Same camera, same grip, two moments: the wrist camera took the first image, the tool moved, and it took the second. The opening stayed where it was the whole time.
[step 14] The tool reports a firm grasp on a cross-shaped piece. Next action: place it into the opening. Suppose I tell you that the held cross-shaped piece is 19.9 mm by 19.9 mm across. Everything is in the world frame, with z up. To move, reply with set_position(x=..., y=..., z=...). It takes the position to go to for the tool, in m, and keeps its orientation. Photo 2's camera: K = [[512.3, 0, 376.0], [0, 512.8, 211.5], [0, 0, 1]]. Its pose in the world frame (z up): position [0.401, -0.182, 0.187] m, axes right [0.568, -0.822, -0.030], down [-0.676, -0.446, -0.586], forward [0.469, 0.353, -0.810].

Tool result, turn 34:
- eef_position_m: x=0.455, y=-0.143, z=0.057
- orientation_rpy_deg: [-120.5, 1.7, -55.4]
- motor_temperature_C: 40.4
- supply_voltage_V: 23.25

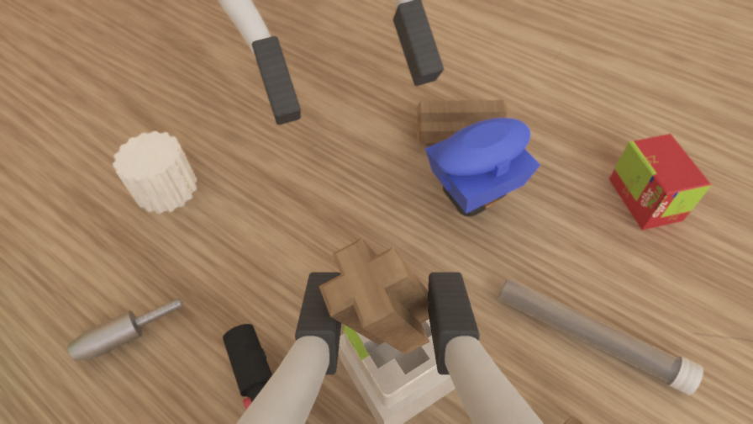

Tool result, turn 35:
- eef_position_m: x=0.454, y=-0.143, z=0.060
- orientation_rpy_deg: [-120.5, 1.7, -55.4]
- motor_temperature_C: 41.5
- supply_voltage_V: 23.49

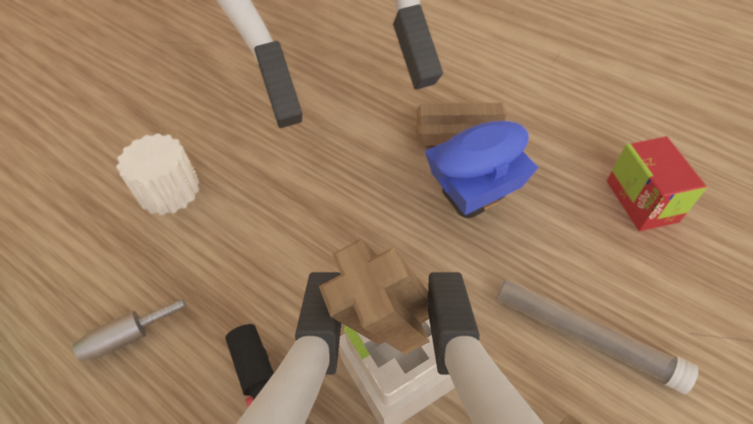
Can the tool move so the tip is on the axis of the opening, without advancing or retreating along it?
set_position(x=0.452, y=-0.142, z=0.060)

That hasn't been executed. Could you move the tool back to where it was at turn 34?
set_position(x=0.455, y=-0.143, z=0.057)

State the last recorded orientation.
[-120.5, 1.7, -55.4]
